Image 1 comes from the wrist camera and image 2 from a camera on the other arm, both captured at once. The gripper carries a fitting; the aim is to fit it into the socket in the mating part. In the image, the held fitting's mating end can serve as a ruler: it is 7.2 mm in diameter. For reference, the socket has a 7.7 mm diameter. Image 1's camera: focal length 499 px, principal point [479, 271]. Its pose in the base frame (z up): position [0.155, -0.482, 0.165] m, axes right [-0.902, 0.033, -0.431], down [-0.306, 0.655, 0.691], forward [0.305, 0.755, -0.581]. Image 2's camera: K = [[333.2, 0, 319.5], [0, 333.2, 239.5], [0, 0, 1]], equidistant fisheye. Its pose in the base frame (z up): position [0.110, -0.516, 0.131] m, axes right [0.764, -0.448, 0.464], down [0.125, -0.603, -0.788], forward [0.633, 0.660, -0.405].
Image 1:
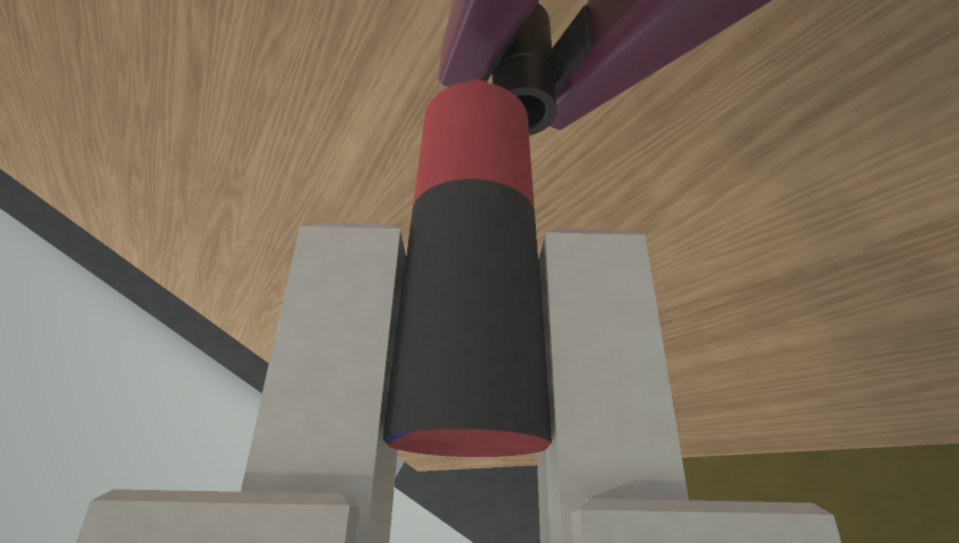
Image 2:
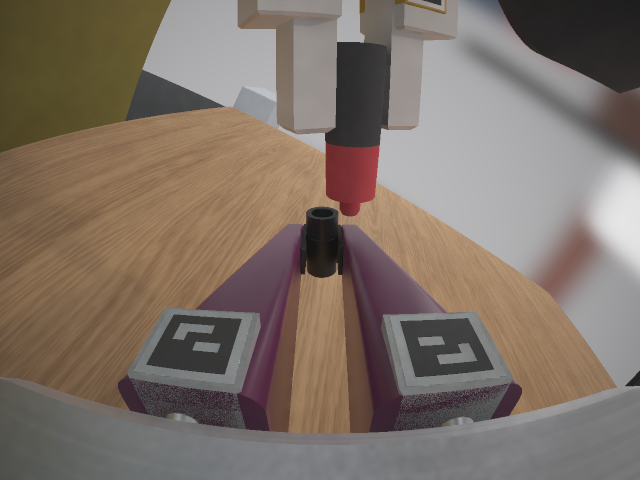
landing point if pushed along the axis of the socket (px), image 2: [349, 213]
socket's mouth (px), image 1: [524, 113]
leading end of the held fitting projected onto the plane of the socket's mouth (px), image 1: [476, 91]
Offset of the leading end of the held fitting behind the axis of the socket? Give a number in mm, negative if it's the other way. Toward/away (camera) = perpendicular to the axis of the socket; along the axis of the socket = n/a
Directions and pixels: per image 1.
-5.0
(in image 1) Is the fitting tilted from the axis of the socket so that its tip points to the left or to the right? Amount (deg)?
0°
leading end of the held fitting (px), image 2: [349, 213]
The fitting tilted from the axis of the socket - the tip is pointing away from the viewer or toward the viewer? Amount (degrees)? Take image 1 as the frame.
0°
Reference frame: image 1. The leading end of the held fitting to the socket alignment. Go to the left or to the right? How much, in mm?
right, 8.2 mm
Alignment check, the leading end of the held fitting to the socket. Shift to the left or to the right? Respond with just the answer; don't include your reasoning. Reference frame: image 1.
right
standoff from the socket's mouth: 0.1 mm
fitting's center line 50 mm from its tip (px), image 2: [354, 66]
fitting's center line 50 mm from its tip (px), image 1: [469, 386]
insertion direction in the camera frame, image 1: [0.02, -0.88, 0.47]
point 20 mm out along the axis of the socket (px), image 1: [527, 206]
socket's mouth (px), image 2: [322, 212]
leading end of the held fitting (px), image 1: [476, 92]
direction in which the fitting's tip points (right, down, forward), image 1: [0.02, -0.88, 0.47]
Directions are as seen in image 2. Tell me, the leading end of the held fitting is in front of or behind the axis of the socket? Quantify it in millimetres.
in front, 0.1 mm
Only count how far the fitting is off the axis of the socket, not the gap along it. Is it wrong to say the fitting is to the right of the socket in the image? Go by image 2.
No
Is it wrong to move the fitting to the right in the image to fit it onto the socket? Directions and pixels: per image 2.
Yes
